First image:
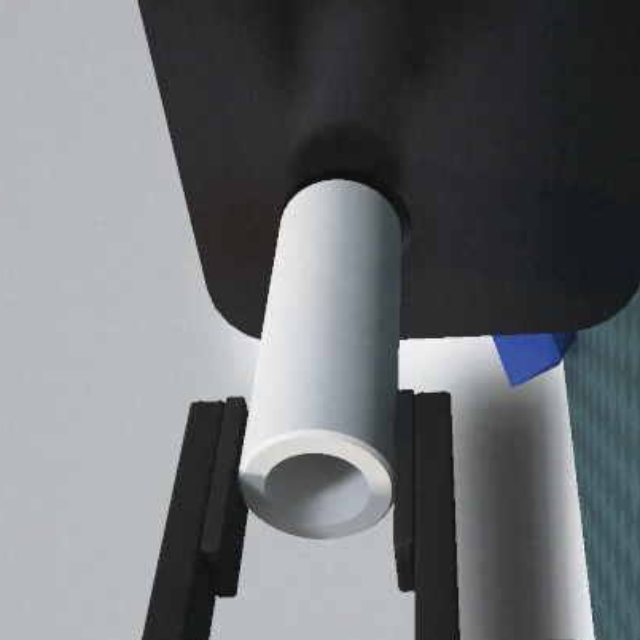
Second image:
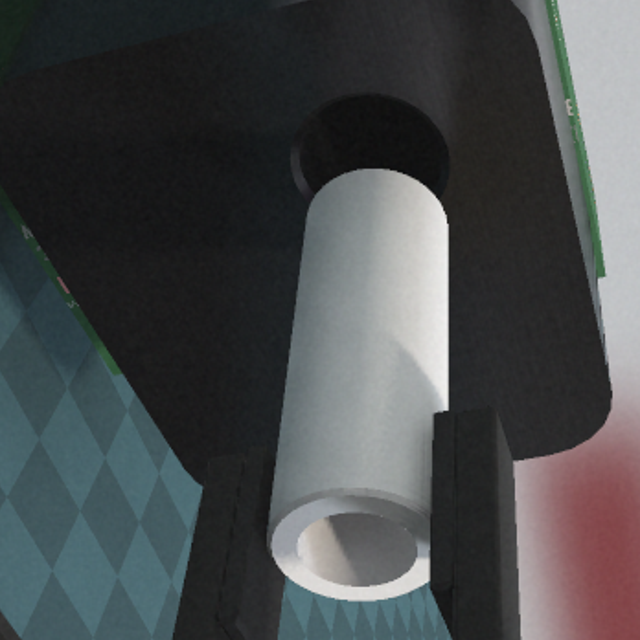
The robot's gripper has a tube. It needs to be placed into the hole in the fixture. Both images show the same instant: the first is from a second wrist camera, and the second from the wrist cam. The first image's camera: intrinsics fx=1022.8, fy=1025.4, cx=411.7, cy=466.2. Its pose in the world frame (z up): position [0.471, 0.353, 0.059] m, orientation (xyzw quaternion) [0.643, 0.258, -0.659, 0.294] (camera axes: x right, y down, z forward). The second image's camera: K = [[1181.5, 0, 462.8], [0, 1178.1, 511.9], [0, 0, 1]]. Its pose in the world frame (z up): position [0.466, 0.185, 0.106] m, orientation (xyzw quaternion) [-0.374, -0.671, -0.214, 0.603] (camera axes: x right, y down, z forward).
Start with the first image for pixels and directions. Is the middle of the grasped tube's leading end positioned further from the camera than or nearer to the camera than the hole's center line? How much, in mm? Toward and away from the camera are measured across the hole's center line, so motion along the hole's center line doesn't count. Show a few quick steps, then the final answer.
The first image: tip at [340, 234], hole at [346, 227]
The second image: tip at [377, 229], hole at [370, 165]
Let g be the gap along the axis, d the offset away from the first image's camera, and s the offset to the right in the first image
s ≈ -0.7 mm
In the first image it looks 1.0 mm out along the axis: 0.54 g + 0.84 d = 1.0
In the second image it looks 7.7 mm out along the axis: 0.56 g - 0.82 d + 0.15 s = 7.7
Solving: g = 8.1 mm, d = -4.0 mm
=> 4.0 mm nearer

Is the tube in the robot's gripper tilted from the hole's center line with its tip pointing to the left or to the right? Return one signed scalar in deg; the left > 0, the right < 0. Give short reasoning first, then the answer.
Tip at [340, 234]
50 mm back along its center line: [318, 481]
If it were straight, that would be at [318, 481]
The difference has a component of 0.0 px to the right
At about 8.93 px/mm, that's 0.0 / 8.93 = 0.0 mm
Its rear end leans asin(0.0 / 50) = 0° that way
=> 0

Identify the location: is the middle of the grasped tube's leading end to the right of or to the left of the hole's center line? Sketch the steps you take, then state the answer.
Tip at [340, 234], hole at [346, 227]
Gap along the axis ≈ 8.1 mm
Pushed straight in, it lands at [343, 204]
Its miss has a component of 4.4 px to the left
Scale that way ≈ 6.53 px/mm
Offset = 4.4 / 6.53 = 0.7 mm
=> left

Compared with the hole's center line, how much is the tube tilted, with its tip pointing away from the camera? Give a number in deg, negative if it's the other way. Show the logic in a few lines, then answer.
Tip at [340, 234]
50 mm back along its center line: [318, 481]
If it were straight, that would be at [318, 481]
The difference has a component of 0.0 px further from the camera
At about 6.14 px/mm, that's 0.0 / 6.14 = 0.0 mm
Its rear end leans asin(0.0 / 50) = 0° that way
=> 0
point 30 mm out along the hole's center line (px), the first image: [335, 350]
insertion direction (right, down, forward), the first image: [0.00, -0.71, 0.70]
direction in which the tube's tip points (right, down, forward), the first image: [0.00, -0.71, 0.70]
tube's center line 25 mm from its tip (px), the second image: [368, 365]
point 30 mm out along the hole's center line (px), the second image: [359, 320]
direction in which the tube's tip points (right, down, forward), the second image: [-0.01, -0.77, 0.64]
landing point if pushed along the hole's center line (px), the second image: [379, 191]
